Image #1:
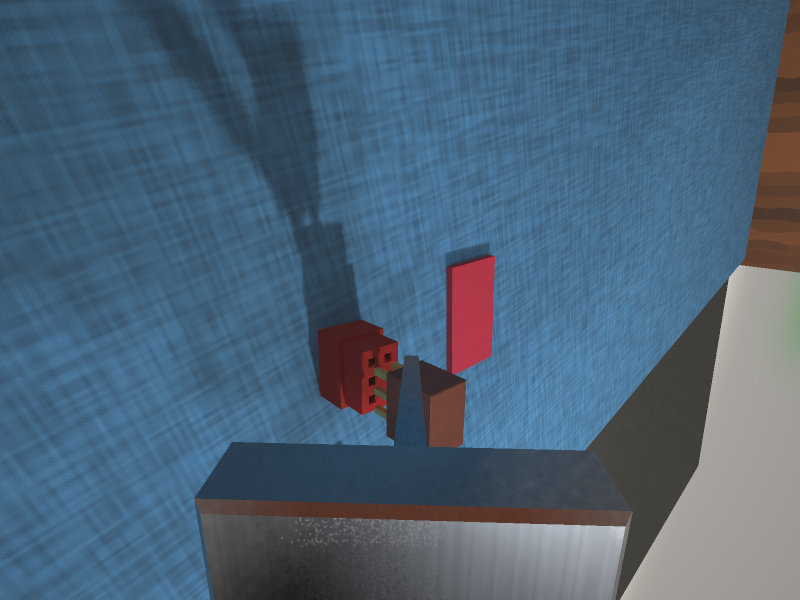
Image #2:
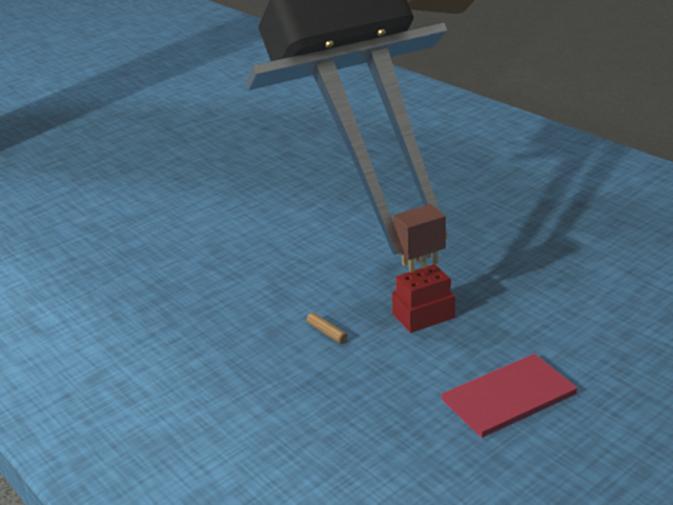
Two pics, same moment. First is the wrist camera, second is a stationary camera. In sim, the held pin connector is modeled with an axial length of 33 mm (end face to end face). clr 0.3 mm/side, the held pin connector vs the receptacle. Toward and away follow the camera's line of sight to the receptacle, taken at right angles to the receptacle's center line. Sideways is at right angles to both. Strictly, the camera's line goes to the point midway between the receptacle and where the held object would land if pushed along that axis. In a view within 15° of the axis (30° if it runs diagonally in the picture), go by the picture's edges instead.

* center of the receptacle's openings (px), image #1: (380, 378)
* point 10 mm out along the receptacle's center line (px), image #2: (422, 262)
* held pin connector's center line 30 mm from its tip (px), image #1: (441, 418)
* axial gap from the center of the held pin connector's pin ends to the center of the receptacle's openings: 7.2 mm
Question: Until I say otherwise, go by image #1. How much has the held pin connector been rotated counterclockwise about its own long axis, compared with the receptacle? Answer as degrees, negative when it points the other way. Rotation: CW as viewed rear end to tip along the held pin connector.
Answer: 1
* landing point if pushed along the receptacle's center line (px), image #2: (420, 274)
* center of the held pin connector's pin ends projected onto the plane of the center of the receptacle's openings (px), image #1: (373, 380)
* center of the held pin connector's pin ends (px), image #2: (420, 263)
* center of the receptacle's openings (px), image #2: (423, 277)
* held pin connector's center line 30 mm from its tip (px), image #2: (419, 219)
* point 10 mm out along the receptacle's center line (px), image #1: (396, 386)
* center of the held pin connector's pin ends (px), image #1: (384, 386)
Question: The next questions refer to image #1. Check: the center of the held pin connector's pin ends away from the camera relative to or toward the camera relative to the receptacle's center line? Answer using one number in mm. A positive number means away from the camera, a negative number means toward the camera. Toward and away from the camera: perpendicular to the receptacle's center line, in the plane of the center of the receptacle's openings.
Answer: -3.0
